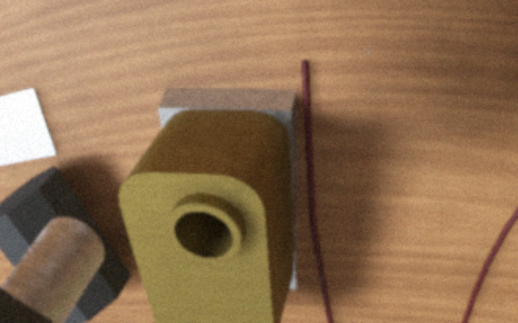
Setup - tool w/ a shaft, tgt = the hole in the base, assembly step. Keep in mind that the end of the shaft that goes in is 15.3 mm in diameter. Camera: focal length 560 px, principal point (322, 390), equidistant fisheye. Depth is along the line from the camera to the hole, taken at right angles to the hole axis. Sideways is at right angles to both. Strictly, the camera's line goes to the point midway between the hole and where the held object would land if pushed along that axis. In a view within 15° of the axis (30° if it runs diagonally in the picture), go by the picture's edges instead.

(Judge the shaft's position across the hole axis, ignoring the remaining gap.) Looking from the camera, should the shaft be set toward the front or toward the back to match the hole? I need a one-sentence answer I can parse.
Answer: It should be set toward the back.
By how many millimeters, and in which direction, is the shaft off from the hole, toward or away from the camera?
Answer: 16.1 mm toward the camera
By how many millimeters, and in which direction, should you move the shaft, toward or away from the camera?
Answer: 16.1 mm away from the camera
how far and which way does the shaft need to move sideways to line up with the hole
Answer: 28.3 mm right
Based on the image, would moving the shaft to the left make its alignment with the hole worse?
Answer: Yes
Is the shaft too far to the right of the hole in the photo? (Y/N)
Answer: N
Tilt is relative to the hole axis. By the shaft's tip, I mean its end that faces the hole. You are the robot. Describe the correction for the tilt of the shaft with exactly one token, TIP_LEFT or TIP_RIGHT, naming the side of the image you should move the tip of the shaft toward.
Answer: TIP_LEFT
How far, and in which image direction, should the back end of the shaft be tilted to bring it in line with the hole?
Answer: 3° to the right
